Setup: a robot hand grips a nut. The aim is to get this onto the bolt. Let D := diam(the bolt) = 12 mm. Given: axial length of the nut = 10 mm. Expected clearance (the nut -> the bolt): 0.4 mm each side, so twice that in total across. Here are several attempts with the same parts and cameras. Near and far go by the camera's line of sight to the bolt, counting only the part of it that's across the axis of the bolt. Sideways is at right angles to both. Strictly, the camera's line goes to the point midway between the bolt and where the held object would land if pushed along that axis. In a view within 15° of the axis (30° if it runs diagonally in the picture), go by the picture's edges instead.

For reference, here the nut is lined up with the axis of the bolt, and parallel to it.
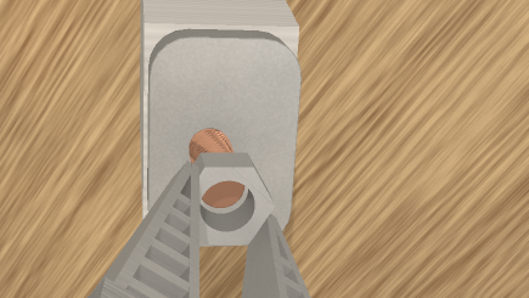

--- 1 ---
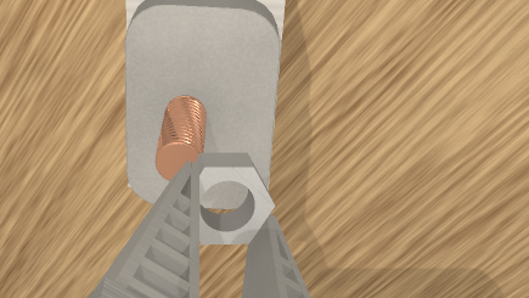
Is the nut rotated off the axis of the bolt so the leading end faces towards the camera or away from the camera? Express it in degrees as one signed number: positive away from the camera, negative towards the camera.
8
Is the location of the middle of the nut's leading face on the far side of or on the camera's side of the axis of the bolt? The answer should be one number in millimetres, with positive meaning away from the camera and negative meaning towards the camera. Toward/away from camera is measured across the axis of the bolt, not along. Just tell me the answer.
3.0
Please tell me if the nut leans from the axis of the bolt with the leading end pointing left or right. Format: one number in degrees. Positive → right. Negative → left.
-7
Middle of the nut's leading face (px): (222, 189)
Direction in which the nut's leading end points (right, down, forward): [-0.14, -0.33, 0.93]
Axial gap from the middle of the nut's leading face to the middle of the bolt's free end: 5.7 mm

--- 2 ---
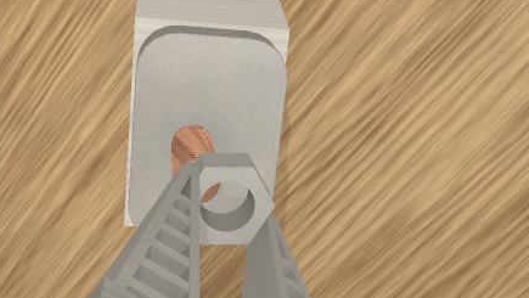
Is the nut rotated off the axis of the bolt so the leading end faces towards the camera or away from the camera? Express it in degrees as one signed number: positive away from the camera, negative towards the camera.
-1
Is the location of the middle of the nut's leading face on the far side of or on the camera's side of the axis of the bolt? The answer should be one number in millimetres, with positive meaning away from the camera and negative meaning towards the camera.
1.5
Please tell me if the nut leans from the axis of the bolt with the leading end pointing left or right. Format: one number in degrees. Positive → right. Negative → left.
-2
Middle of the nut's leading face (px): (222, 189)
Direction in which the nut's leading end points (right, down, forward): [-0.14, -0.33, 0.93]
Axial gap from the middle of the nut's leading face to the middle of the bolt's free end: 3.1 mm

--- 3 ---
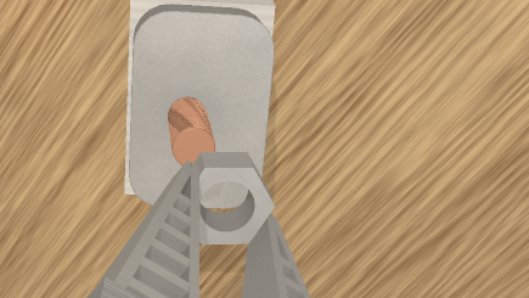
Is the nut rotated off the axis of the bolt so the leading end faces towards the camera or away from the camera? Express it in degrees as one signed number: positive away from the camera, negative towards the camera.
0
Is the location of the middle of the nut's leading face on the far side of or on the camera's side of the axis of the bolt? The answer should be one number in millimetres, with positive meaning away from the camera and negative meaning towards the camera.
4.0
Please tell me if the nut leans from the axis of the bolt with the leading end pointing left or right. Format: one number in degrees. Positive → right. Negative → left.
0
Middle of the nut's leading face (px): (222, 189)
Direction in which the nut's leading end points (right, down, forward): [-0.13, -0.35, 0.93]
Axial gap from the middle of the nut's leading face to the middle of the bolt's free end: 20.7 mm

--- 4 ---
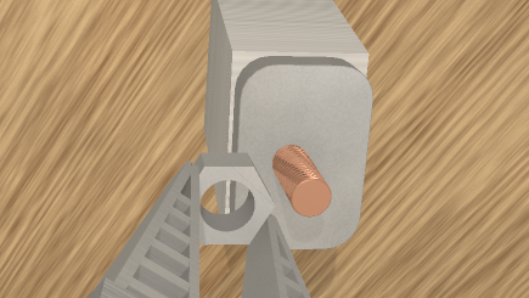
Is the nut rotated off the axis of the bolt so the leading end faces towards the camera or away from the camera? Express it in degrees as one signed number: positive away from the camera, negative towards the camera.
1
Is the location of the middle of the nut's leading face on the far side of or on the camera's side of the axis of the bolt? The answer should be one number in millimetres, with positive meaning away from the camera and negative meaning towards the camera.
-22.2
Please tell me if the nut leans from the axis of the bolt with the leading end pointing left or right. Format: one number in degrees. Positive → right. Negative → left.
0
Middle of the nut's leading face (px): (222, 190)
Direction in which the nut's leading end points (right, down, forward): [-0.13, -0.31, 0.94]
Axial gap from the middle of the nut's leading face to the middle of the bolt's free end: 20.0 mm

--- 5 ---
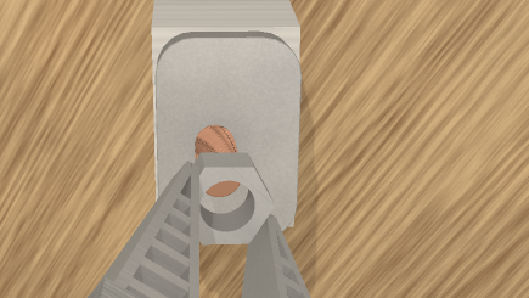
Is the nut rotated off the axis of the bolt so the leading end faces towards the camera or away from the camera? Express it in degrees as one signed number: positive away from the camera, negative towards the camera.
-3
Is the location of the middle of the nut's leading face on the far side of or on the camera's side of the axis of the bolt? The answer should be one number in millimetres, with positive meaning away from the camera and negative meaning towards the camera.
-0.2
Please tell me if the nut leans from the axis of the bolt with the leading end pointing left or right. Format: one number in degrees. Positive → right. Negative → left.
-3
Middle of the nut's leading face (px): (222, 189)
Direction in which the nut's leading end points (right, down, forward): [-0.14, -0.33, 0.93]
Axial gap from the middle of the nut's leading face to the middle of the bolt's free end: 10.1 mm

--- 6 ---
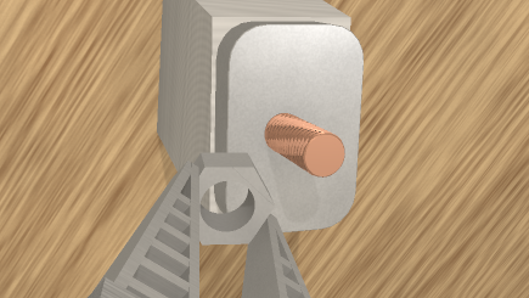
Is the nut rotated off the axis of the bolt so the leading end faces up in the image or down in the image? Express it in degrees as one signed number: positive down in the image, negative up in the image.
-6
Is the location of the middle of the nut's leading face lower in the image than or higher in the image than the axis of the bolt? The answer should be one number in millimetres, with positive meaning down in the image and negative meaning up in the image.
5.7
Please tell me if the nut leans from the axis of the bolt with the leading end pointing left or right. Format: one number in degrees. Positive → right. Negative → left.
10
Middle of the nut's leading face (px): (222, 189)
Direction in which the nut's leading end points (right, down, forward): [-0.14, -0.33, 0.93]
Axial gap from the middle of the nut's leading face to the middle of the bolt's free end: 2.1 mm

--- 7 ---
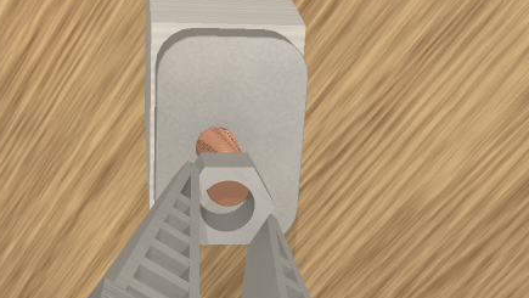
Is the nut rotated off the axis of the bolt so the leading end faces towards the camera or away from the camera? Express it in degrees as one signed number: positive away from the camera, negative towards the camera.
0
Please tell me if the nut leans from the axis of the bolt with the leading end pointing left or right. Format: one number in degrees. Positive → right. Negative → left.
0
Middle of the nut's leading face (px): (222, 189)
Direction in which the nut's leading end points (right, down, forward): [-0.13, -0.33, 0.94]
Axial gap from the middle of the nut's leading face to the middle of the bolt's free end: 1.9 mm
